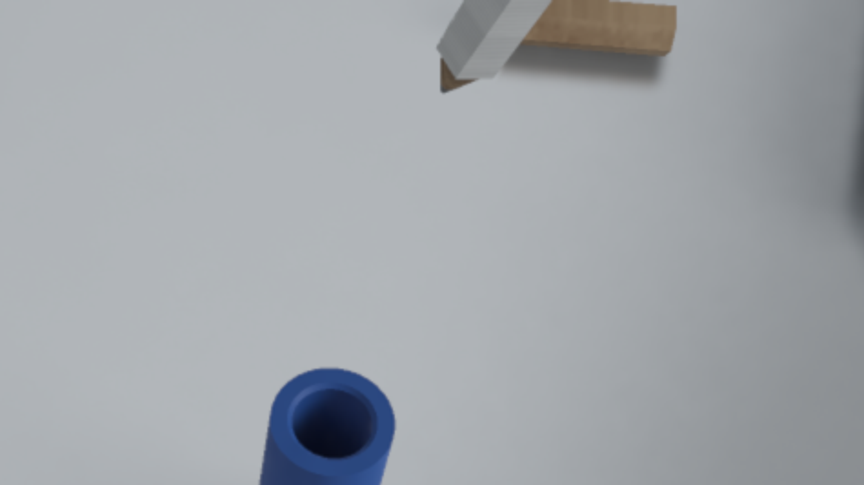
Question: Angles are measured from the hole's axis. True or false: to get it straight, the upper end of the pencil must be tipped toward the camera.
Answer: False
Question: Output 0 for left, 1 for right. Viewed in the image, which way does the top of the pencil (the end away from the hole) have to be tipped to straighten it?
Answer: 0
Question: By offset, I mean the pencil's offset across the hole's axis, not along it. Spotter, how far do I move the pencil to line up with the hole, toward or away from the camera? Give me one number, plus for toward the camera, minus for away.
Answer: +13.2 mm
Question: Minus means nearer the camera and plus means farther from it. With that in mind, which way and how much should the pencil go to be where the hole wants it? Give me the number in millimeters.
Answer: -13.2 mm
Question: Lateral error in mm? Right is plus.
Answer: 4.0 mm
